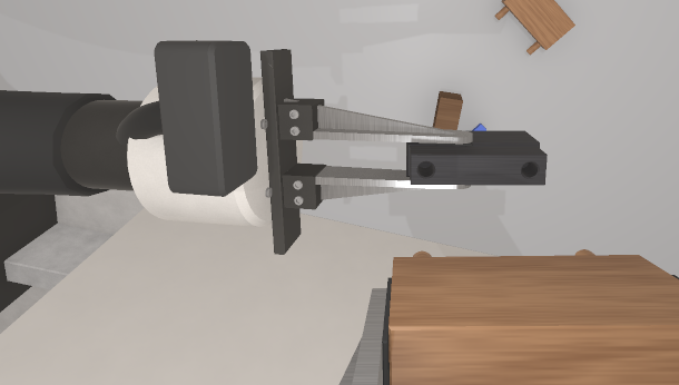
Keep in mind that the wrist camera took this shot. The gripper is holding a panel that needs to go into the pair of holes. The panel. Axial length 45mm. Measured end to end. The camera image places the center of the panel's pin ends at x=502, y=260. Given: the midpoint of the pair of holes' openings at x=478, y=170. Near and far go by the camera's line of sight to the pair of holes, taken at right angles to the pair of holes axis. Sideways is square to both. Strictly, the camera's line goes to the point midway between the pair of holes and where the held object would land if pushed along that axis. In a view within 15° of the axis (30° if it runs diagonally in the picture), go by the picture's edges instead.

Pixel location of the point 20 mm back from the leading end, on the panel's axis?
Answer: x=523, y=293

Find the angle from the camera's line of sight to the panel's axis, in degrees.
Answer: 24

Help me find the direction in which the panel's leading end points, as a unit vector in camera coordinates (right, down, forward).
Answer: [0.02, -0.03, 1.00]

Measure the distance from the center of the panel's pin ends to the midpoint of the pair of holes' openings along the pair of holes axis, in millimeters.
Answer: 64.0

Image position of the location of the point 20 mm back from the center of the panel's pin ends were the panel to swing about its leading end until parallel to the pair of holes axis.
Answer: x=523, y=307

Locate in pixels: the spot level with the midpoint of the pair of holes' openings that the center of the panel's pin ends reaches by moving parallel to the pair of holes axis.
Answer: x=467, y=180

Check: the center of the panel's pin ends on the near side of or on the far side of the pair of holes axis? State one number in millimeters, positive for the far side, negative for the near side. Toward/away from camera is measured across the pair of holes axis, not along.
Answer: 2.0

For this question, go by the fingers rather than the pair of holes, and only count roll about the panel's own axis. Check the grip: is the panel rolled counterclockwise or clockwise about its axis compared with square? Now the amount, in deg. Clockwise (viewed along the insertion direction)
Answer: 0 degrees

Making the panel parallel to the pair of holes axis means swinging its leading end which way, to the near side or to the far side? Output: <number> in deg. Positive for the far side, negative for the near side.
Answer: -9

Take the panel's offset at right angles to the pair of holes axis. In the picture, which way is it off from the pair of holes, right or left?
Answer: left
